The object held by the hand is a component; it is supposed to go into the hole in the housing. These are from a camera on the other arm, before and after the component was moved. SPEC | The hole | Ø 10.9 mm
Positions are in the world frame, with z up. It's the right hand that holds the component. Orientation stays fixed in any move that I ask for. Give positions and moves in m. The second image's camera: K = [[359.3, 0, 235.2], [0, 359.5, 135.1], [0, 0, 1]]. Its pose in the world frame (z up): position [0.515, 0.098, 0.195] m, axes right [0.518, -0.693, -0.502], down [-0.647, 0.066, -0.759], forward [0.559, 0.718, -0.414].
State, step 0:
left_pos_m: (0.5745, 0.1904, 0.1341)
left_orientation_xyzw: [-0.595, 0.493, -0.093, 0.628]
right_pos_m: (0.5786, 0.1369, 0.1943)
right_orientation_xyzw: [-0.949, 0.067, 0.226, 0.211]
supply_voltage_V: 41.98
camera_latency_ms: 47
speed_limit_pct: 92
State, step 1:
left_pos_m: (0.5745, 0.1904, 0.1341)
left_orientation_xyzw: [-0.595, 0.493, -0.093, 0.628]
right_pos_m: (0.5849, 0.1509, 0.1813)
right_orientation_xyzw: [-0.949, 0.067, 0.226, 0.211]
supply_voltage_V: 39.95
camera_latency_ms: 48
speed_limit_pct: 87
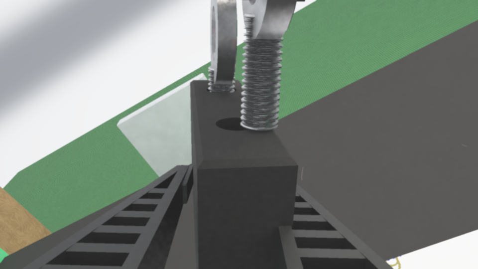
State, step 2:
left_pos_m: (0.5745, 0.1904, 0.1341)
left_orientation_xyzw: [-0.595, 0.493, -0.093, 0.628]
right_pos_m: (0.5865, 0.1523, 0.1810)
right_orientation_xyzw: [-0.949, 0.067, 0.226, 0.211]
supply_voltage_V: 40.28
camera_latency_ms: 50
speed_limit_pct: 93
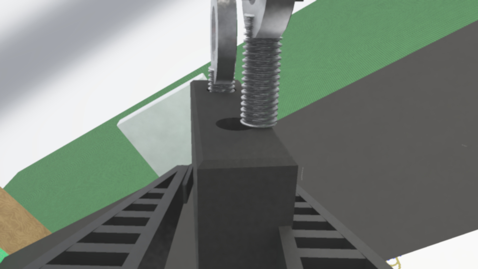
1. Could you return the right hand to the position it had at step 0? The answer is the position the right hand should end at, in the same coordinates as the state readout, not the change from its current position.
(0.5786, 0.1369, 0.1943)
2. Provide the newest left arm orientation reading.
[-0.595, 0.493, -0.093, 0.628]
